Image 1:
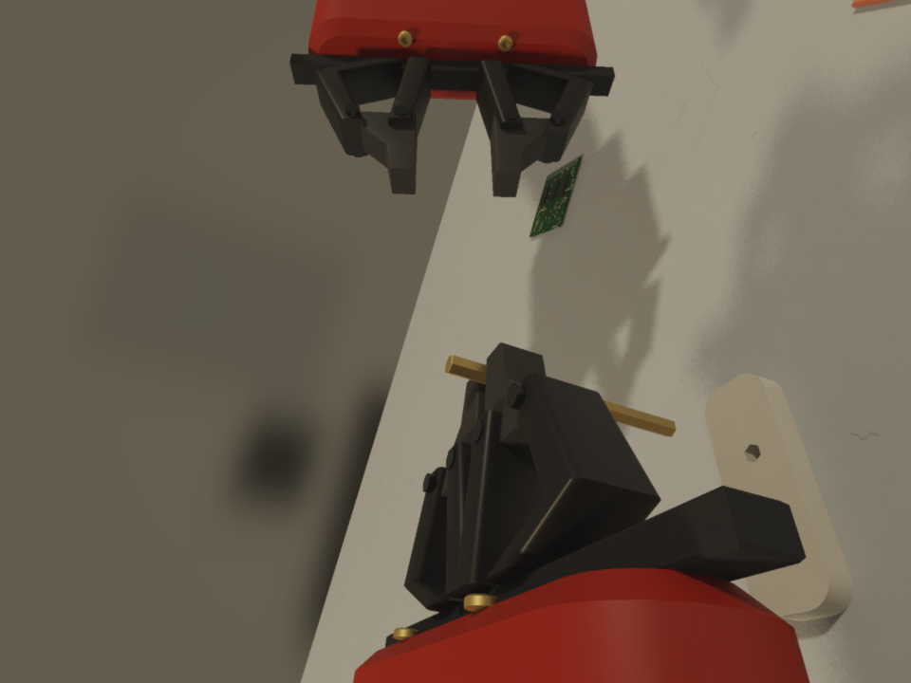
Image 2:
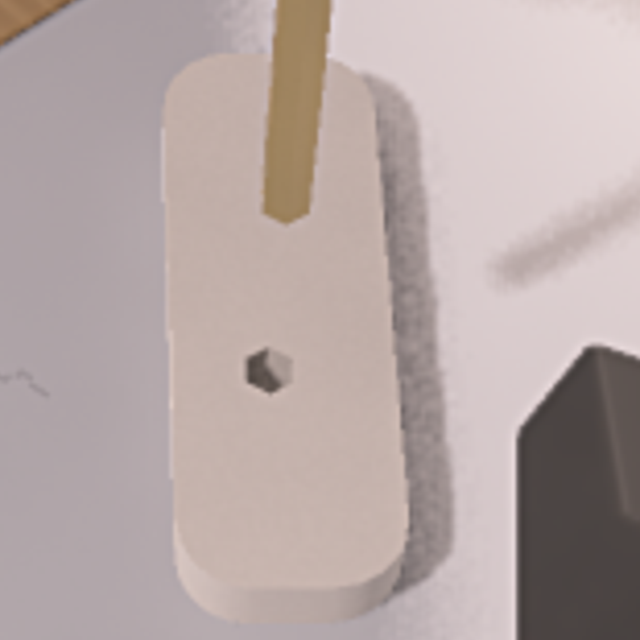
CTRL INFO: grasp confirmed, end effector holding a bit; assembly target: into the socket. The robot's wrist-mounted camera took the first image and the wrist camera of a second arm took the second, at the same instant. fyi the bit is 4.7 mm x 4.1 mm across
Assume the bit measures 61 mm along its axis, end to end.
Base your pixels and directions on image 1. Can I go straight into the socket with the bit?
Yes. It's lined up and straight, so guide it straight in.
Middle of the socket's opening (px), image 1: (752, 453)
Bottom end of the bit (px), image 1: (670, 429)
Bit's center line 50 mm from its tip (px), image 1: (493, 376)
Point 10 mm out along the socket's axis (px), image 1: (723, 444)
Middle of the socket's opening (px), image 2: (269, 370)
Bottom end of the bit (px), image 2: (285, 204)
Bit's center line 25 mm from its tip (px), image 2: (303, 14)
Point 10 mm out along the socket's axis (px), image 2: (274, 312)
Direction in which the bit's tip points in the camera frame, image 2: [-0.05, 0.50, 0.87]
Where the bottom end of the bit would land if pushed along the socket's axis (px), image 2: (269, 370)
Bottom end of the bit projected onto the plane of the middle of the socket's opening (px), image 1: (752, 453)
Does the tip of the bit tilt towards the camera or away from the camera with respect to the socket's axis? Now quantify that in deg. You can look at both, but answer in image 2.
0 degrees
